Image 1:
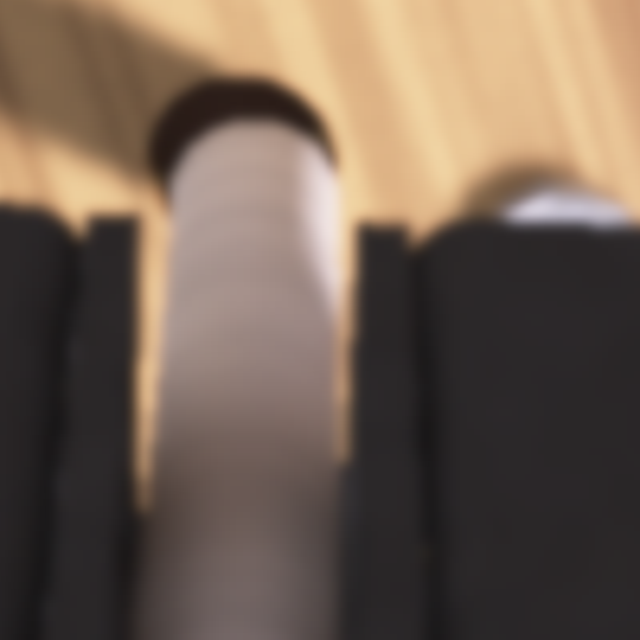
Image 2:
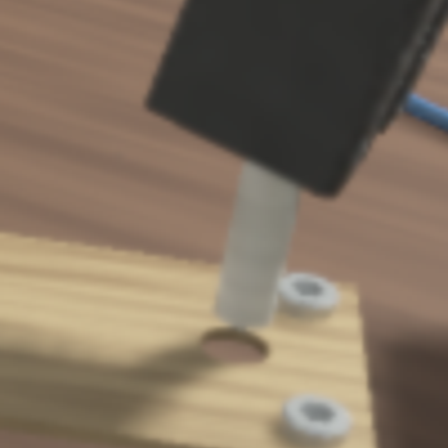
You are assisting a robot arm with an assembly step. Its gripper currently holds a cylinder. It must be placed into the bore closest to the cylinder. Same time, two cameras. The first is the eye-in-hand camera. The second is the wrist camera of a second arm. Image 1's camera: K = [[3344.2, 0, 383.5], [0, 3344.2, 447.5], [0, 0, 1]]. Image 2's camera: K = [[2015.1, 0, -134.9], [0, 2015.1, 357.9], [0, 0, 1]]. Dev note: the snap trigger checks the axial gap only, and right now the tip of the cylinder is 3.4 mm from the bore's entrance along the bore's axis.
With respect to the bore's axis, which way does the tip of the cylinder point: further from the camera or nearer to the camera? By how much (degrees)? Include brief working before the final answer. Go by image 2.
If it were straight, the cylinder would be seen about 60° from end-on
It's seen about 60° from end-on
Its back end leans 60 - 60 = 0°
=> 0°
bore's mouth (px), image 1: x=241, y=163
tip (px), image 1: x=254, y=199
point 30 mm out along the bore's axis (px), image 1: x=226, y=572
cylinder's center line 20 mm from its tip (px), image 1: x=244, y=462
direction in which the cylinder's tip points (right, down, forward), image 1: [-0.02, -0.45, 0.89]
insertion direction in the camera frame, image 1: [-0.02, -0.45, 0.89]
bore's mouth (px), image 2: x=234, y=345
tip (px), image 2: x=242, y=313
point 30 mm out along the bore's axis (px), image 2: x=297, y=60
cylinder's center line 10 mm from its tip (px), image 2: x=262, y=222
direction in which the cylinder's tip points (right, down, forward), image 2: [-0.08, 0.84, 0.54]
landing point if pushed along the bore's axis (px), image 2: x=236, y=343
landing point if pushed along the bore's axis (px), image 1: x=255, y=163
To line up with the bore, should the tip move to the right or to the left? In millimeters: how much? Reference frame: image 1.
0.5 mm left
